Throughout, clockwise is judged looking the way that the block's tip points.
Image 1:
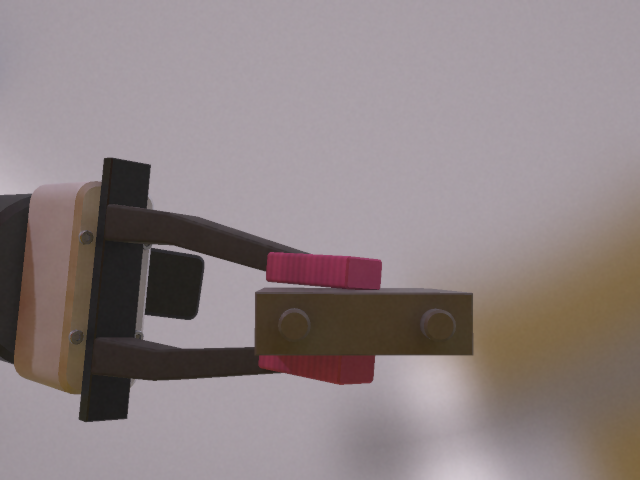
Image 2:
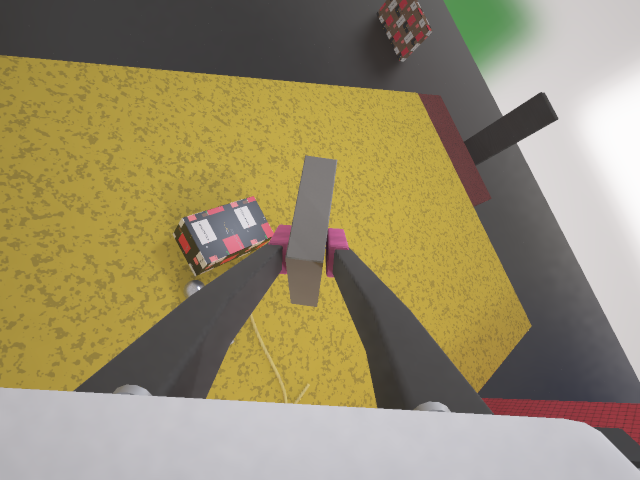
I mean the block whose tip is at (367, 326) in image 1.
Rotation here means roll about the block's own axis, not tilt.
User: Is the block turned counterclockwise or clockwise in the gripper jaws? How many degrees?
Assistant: clockwise, 4.3 degrees

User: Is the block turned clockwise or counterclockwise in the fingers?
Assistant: clockwise
